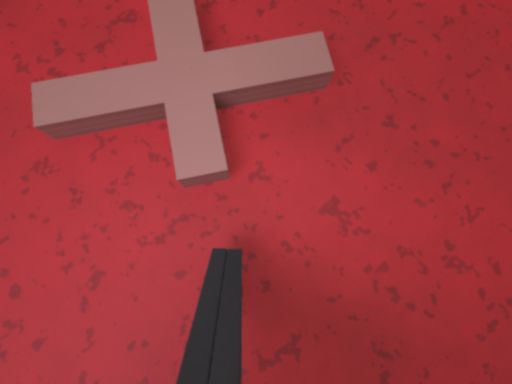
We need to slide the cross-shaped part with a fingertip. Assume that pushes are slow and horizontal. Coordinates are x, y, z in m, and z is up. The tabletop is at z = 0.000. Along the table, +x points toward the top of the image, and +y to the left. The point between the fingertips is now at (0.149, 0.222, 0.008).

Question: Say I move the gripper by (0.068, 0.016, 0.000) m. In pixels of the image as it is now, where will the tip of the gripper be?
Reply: (196, 115)

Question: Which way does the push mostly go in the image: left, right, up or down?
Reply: up

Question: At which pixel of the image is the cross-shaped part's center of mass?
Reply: (188, 86)

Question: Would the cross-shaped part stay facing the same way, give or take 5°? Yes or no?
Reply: Yes

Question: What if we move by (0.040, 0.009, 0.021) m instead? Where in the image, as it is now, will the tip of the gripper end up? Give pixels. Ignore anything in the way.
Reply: (200, 160)
